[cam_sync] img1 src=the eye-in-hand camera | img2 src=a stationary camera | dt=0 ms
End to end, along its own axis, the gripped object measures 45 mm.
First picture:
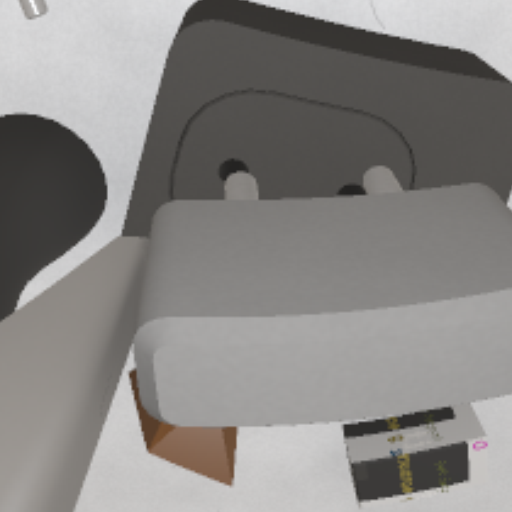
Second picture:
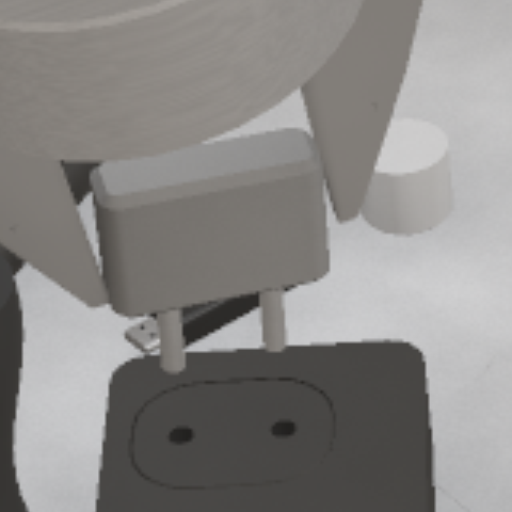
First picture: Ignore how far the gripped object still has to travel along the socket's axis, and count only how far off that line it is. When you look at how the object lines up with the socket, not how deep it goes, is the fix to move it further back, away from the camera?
Yes

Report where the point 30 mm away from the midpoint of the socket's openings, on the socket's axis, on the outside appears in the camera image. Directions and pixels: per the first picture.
(309, 281)

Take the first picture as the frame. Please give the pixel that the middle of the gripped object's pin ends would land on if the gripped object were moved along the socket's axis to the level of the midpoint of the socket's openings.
(302, 150)

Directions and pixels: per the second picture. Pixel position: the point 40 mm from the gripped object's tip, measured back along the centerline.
(207, 182)

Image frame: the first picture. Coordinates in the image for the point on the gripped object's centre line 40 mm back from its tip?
(365, 349)

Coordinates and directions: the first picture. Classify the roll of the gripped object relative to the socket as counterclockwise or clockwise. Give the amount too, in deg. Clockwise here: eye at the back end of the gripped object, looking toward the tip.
Counterclockwise, 15°

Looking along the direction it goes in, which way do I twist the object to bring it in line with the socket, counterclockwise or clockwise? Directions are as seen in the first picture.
Twist it 15° clockwise.

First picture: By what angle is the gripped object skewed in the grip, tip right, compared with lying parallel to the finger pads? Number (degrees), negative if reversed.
-10

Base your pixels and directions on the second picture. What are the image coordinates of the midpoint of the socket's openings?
(232, 432)

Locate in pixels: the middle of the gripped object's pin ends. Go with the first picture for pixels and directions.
(309, 182)

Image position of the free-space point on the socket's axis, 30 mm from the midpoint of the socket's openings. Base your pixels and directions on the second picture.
(213, 306)

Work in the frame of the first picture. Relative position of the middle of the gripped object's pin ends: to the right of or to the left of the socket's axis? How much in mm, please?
Right, 2.5 mm

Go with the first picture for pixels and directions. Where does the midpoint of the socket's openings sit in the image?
(293, 185)

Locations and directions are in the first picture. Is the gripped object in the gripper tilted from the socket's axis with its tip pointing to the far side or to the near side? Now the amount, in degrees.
Near side, 1°

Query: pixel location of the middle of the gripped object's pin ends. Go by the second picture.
(225, 357)

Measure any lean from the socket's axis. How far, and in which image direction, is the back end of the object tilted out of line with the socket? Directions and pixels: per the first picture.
2° to the right

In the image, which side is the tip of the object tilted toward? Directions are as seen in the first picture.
Left

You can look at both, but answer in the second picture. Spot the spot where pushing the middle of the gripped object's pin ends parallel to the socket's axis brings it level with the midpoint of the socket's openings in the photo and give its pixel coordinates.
(232, 409)
